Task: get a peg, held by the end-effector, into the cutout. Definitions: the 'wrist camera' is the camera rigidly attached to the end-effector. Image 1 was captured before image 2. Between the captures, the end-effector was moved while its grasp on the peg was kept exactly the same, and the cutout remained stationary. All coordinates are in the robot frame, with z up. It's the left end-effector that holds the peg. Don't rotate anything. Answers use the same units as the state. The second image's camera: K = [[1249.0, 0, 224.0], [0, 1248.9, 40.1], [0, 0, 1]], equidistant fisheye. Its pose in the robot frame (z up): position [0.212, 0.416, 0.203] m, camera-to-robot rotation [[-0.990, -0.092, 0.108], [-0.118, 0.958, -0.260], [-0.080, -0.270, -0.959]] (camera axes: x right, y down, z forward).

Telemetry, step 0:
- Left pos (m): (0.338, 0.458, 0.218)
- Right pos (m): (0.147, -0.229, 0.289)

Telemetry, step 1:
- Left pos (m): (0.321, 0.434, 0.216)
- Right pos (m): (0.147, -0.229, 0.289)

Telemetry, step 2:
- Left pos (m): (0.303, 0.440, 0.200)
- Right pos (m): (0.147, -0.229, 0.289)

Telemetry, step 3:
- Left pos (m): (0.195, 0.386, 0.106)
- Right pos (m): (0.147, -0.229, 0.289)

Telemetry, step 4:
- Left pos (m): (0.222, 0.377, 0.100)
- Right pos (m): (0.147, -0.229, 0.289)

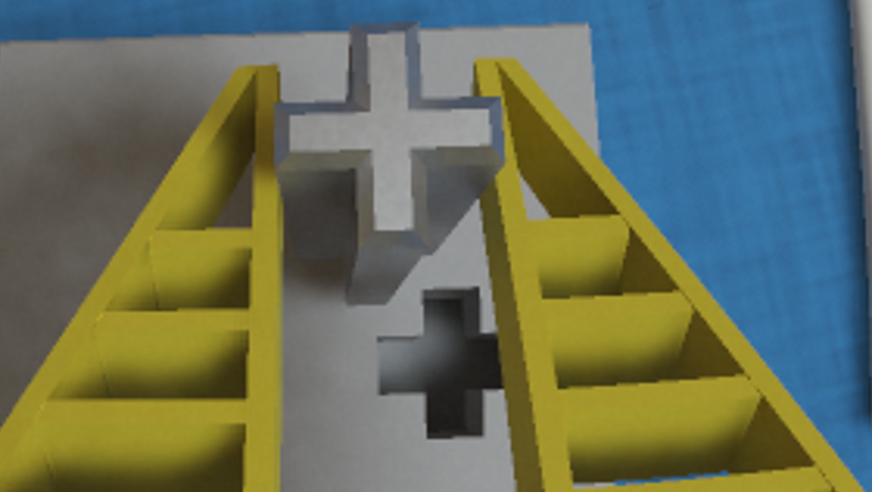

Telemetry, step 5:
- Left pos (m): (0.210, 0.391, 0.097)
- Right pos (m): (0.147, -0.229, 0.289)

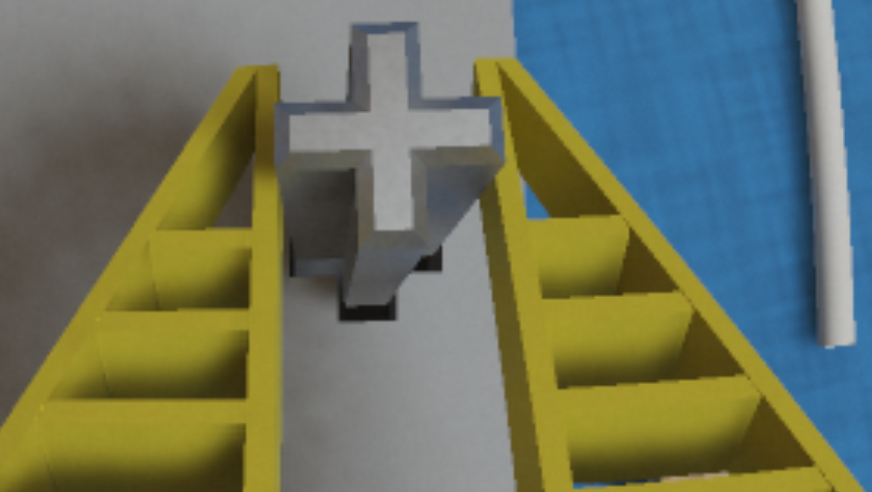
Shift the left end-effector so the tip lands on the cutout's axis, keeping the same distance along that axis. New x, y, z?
(0.210, 0.392, 0.097)
